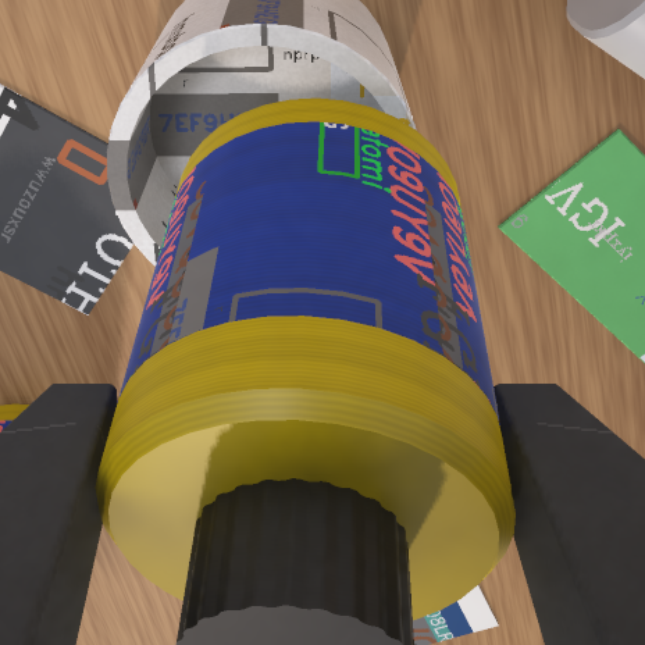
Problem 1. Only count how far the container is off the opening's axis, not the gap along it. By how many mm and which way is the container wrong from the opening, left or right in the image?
9.4 mm right
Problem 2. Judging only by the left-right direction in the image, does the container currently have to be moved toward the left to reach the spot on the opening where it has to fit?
Yes
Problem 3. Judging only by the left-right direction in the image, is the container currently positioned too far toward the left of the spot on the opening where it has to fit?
No
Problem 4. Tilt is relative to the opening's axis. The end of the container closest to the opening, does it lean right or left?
It leans right.
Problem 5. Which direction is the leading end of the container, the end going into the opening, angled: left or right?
right
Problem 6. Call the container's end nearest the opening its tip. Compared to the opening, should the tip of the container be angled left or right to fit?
Left.
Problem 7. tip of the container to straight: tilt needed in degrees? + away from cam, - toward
+12°
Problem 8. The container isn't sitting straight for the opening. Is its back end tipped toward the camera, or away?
Away
